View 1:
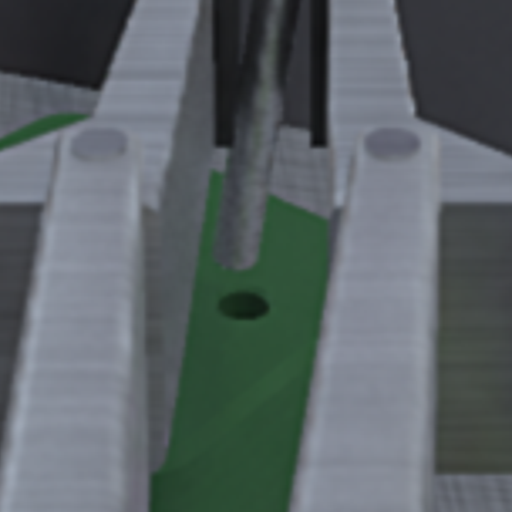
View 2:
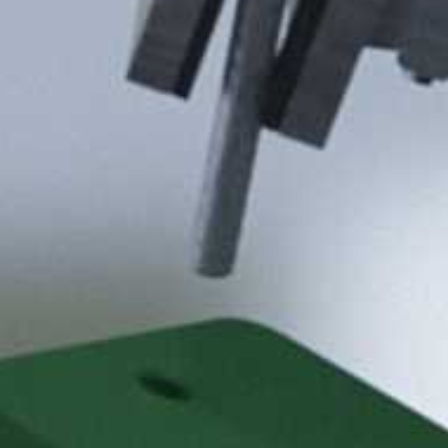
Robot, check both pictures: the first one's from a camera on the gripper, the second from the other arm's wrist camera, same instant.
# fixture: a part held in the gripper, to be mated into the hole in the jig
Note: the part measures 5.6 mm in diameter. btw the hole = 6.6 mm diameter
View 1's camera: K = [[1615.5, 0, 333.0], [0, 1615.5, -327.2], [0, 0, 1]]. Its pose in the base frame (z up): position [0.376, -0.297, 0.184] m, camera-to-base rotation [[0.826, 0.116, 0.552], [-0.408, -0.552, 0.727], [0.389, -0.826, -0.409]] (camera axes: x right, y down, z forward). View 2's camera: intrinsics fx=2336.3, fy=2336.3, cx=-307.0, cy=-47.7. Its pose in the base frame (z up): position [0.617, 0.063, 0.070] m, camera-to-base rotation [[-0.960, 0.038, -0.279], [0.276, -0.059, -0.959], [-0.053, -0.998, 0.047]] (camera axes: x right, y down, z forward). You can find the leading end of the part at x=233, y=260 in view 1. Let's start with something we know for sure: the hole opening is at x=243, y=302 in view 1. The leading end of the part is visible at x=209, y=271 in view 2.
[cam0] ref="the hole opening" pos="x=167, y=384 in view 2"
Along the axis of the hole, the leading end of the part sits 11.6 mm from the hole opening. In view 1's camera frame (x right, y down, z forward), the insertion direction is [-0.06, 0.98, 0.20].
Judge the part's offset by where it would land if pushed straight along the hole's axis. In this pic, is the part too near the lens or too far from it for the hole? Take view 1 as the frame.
Too near
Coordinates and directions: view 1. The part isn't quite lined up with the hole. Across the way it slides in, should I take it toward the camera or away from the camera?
away
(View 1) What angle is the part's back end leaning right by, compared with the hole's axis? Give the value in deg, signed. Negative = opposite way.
+6
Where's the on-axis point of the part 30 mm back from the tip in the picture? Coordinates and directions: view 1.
x=271, y=29
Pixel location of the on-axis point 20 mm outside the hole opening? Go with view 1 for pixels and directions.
x=251, y=158
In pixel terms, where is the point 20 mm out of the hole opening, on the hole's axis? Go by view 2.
x=214, y=229
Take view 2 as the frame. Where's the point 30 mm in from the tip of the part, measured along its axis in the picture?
x=255, y=32
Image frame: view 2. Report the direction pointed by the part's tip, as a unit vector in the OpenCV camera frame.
[-0.12, 0.96, 0.25]
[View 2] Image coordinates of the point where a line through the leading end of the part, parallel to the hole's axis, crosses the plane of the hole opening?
x=182, y=358
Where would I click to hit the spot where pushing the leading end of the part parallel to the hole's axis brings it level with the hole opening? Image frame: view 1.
x=228, y=346
